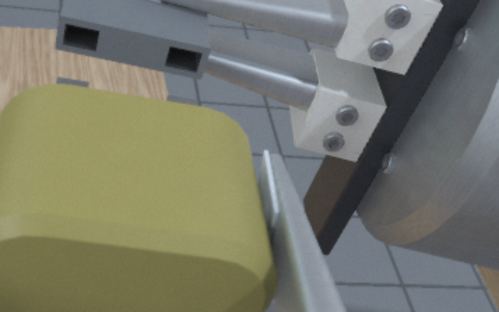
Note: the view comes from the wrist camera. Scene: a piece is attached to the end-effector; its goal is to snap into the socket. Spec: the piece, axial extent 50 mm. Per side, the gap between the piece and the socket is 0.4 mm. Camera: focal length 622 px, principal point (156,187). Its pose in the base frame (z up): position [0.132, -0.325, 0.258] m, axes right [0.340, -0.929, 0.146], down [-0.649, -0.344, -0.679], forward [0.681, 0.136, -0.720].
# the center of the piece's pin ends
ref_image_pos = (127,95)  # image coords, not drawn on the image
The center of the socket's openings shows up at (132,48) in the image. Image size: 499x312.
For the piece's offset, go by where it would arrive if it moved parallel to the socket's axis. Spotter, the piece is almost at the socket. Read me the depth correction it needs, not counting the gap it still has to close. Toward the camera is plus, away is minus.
+4 mm
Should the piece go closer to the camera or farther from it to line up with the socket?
Closer
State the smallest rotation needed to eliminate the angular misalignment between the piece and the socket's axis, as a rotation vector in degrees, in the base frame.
[-1, 1, -2]
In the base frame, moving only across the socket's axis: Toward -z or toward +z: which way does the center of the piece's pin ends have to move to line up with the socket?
+z
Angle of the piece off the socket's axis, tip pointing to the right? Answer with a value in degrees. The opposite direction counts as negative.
-2
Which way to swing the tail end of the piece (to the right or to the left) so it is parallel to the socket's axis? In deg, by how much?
left, 2 degrees
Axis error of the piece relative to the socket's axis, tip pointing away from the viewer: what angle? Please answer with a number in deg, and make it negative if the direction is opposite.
-1
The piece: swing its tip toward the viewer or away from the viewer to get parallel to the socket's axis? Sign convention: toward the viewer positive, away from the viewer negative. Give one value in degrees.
-1
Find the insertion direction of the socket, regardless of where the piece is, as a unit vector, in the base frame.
[0.95, 0.31, -0.10]
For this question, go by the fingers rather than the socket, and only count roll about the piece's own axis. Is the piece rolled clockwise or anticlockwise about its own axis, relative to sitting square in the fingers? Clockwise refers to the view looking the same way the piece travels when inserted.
clockwise
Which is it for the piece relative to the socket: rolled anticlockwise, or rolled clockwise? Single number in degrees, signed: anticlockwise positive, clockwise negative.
1
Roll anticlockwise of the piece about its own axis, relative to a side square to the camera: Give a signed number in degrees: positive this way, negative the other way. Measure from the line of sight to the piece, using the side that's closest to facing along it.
-9
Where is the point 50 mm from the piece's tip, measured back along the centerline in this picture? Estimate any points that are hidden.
(121,294)
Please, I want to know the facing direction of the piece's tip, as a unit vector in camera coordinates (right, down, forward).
[-0.02, -0.67, 0.74]
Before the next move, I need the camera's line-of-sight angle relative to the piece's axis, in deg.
34 degrees
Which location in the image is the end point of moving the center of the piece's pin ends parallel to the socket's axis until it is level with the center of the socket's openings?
(130,66)
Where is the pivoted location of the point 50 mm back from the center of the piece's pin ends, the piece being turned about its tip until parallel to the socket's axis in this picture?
(107,288)
